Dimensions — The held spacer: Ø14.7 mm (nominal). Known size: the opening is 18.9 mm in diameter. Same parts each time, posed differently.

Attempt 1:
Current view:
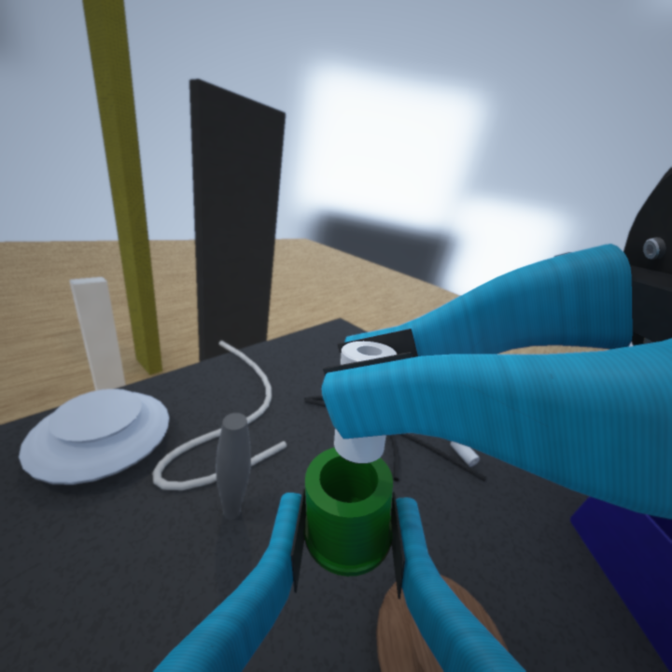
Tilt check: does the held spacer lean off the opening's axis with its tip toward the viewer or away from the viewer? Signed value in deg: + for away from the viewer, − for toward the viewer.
-3
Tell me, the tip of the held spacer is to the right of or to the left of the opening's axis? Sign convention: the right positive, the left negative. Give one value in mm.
2.9
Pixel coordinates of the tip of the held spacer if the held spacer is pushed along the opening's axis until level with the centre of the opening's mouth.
(357, 481)
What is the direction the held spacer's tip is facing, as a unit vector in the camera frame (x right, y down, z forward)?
[-0.07, 0.94, 0.33]
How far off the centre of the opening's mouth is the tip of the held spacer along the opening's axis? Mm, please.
14.6 mm

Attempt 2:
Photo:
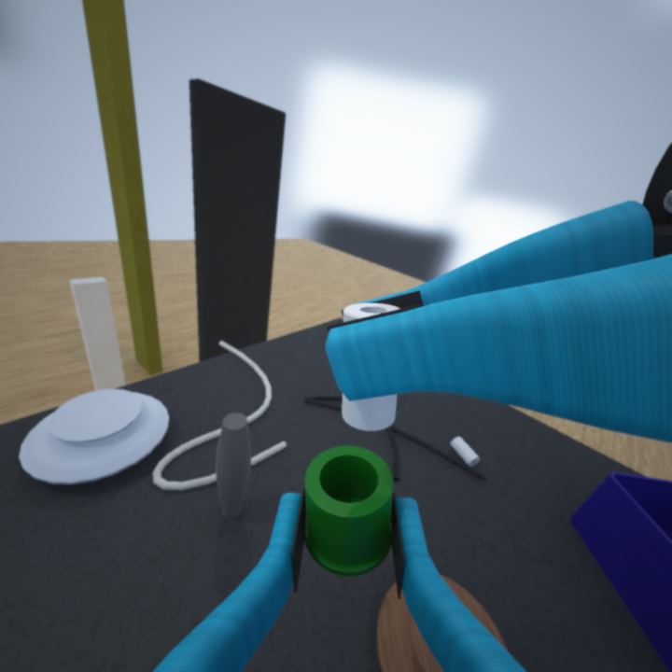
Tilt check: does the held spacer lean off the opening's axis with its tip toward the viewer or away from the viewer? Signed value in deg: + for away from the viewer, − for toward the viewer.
-2
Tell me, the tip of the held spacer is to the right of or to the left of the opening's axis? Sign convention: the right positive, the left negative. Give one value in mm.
5.3
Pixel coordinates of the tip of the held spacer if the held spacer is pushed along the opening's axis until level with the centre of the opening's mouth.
(365, 482)
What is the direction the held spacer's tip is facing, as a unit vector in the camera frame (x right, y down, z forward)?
[0.00, 0.94, 0.34]
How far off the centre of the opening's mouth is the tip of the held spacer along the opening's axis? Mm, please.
25.9 mm
